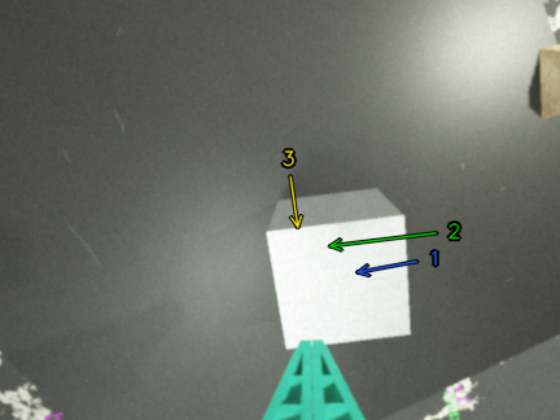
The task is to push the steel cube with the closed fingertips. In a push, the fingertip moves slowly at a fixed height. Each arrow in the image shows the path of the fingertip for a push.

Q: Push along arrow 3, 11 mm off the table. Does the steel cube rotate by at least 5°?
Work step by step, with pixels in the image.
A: The push goes from (290, 176) to (297, 226).
In the image, it goes mostly down.
The center of mass is at (336, 259). Projected to the push's height, it's at (333, 246).
The push's line passes left of the center of mass.
Pushing down, left of the center of mass, turns it counterclockwise.
Answer: Yes.
